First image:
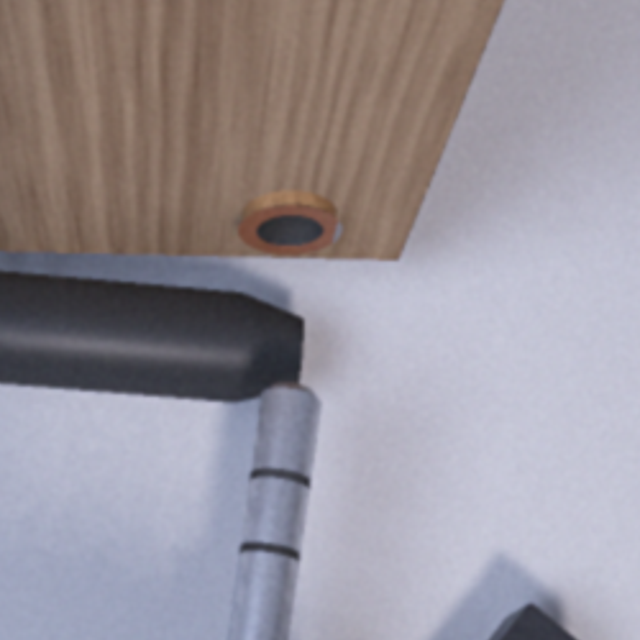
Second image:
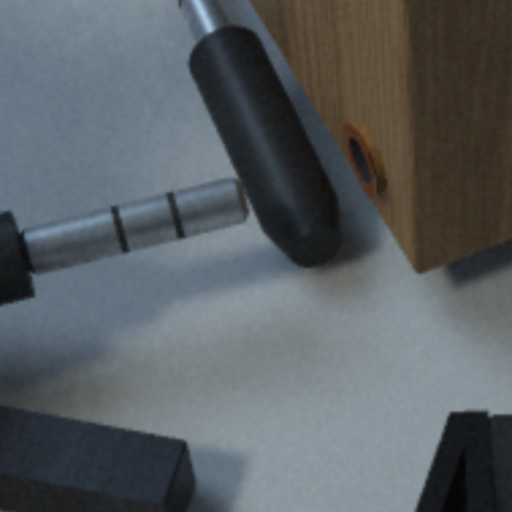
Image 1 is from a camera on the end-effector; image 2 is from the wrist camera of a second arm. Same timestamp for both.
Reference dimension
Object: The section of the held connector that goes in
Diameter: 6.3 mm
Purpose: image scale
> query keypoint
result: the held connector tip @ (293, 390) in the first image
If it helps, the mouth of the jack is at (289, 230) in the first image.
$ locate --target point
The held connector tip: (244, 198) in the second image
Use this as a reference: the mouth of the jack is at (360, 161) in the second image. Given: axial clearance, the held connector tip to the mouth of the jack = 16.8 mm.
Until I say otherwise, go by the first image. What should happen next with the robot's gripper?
Tilt the held connector's tail end 9° to the right, pivoting on its tip. Move the held connector 1 mm away from the viewer. Then push it straight in.
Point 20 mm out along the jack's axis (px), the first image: (293, 424)
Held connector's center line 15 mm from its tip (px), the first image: (272, 535)
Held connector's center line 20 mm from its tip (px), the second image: (97, 235)
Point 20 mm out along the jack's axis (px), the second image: (223, 212)
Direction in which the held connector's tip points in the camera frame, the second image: [0.96, -0.26, 0.11]
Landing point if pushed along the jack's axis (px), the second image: (359, 155)
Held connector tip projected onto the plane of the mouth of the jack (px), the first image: (290, 226)
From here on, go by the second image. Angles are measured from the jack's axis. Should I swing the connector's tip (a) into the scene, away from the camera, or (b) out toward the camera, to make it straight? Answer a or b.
a
